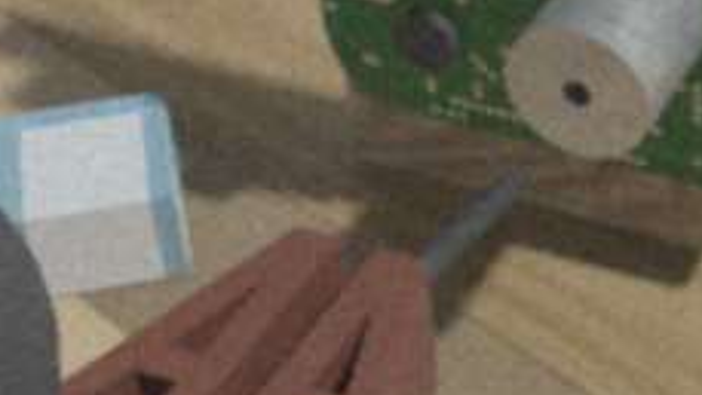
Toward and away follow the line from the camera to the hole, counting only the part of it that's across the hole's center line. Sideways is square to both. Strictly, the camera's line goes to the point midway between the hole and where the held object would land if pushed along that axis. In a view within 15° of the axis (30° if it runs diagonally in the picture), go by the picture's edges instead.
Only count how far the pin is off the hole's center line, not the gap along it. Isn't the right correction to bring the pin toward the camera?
Yes

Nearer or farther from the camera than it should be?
farther

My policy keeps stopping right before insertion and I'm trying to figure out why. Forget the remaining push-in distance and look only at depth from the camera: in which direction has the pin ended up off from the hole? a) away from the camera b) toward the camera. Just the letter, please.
a

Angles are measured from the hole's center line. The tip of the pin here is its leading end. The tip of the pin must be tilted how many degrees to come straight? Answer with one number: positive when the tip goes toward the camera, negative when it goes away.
+3.7°

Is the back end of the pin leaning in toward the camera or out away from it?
toward

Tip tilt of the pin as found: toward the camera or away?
As found, the tip is tilted 3.7° away from the camera.

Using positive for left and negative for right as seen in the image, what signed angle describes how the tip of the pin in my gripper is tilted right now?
-6.4°

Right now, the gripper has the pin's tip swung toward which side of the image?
Right

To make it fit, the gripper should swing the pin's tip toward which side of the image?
Left
